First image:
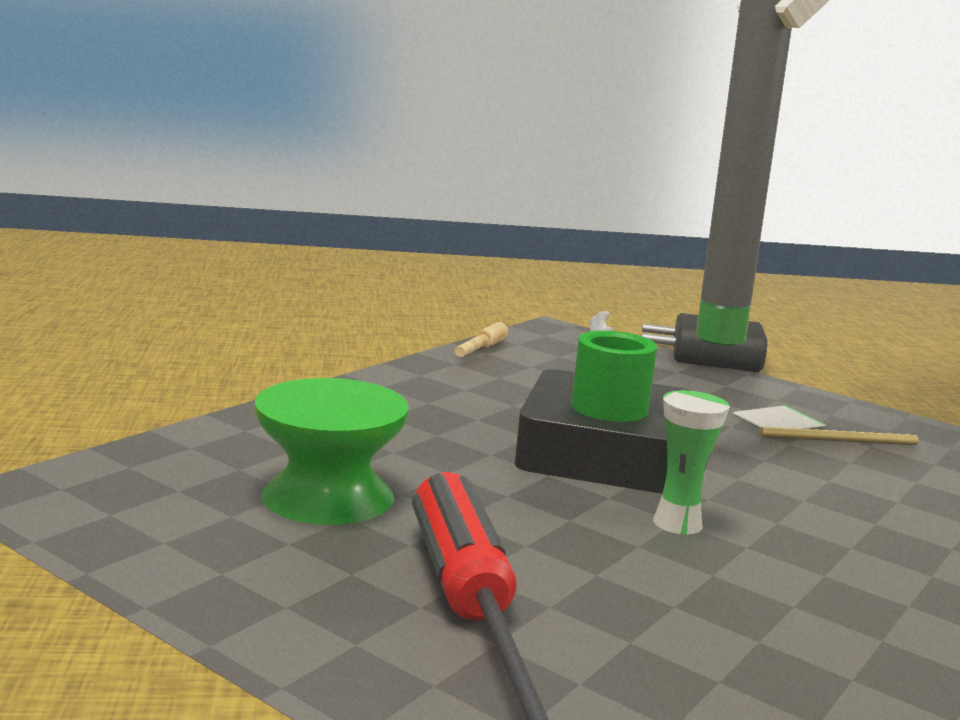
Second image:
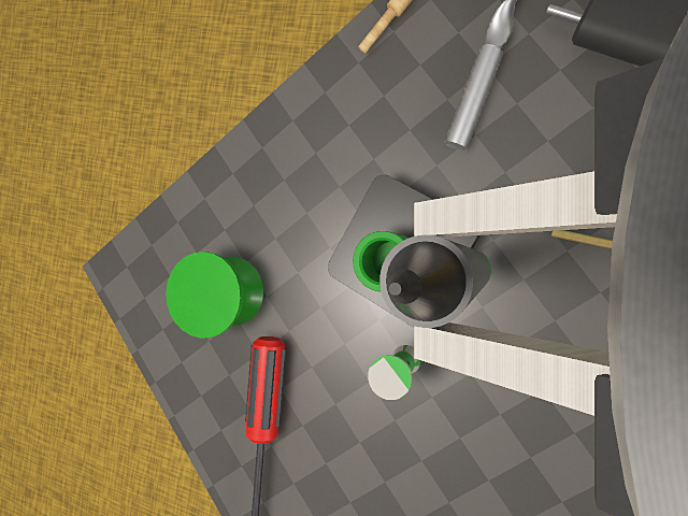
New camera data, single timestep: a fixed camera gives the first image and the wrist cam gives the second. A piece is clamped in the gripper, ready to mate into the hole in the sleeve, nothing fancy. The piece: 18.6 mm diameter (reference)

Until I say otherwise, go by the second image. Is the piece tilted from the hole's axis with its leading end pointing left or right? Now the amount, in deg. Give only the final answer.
1 degree right
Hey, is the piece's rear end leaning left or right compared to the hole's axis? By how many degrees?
1 degree left
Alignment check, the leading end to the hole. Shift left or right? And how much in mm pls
40.6 mm left
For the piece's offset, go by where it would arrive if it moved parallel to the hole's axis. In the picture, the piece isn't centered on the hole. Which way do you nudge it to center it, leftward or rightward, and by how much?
Leftward, 40.6 mm
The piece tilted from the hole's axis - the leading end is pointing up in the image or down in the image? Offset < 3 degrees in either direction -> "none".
none
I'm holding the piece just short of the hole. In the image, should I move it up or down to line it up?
up
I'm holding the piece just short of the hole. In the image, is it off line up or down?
down
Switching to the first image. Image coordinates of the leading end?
[720, 339]
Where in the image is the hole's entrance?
[617, 341]
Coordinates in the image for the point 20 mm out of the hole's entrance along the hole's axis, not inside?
[624, 288]
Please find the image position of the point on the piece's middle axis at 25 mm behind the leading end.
[729, 274]
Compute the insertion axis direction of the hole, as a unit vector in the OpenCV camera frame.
[-0.09, 0.95, 0.30]
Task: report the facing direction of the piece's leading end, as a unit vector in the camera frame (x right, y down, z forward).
[-0.07, 0.95, 0.30]
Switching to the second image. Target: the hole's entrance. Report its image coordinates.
[381, 261]
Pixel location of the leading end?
[470, 269]
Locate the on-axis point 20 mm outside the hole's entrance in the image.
[370, 261]
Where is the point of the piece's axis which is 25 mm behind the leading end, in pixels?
[465, 271]
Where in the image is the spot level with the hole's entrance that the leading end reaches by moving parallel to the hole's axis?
[470, 269]
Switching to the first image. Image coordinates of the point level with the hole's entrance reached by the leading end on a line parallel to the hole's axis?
[719, 343]
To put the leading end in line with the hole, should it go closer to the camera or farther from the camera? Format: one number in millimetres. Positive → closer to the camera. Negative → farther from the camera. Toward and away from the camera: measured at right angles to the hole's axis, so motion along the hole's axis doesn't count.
16.6
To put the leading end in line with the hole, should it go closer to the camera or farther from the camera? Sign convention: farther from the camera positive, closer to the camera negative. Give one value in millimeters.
-16.6
